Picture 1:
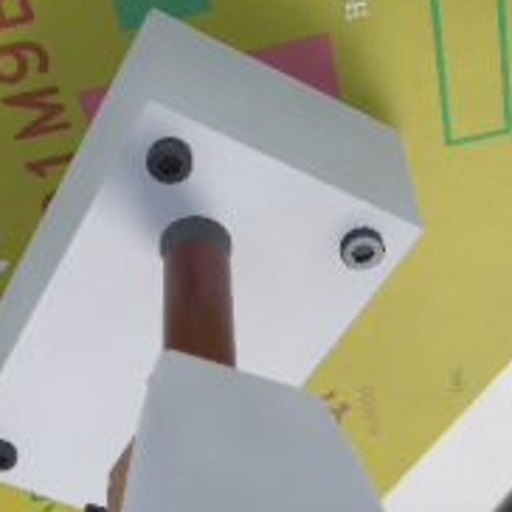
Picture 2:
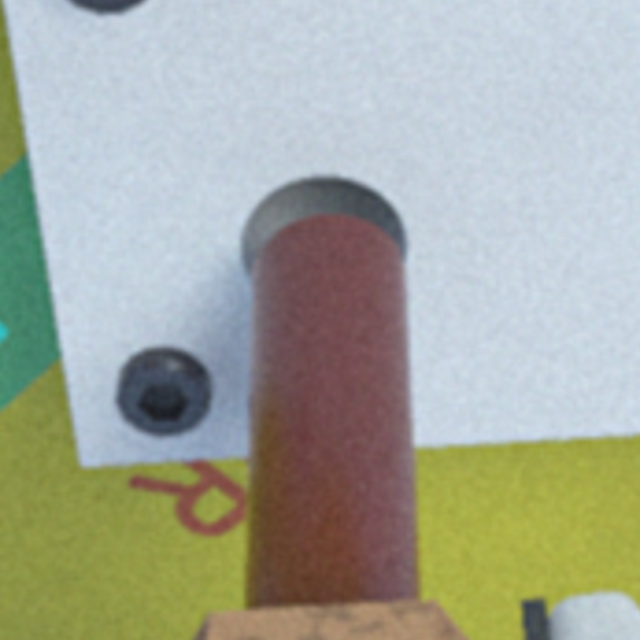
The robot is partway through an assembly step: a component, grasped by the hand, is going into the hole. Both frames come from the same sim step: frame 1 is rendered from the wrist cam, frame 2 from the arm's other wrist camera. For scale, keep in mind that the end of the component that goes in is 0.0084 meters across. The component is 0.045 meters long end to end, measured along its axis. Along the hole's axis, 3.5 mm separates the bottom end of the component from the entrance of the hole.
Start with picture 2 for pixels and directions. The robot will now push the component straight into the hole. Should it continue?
Yes. It's lined up and straight, so guide it straight in.
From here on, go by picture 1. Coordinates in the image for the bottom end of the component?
[196, 266]
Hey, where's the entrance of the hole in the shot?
[195, 247]
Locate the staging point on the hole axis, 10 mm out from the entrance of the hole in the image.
[196, 295]
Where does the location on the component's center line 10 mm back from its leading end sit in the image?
[198, 315]
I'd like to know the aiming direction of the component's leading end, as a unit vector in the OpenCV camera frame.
[0.00, -0.72, 0.69]
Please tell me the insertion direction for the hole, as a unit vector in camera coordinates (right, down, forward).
[0.00, -0.72, 0.69]
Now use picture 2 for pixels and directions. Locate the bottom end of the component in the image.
[329, 280]
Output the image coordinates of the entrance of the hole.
[324, 247]
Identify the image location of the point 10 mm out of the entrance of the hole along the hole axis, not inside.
[325, 358]
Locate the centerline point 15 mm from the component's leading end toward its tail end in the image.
[331, 455]
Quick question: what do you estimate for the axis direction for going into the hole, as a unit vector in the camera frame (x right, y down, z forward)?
[0.00, -0.72, 0.69]
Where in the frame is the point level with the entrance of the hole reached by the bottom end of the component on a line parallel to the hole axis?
[328, 243]
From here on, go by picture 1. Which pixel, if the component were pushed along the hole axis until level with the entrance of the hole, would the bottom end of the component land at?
[196, 249]
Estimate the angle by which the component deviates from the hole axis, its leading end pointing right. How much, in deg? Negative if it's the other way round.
0
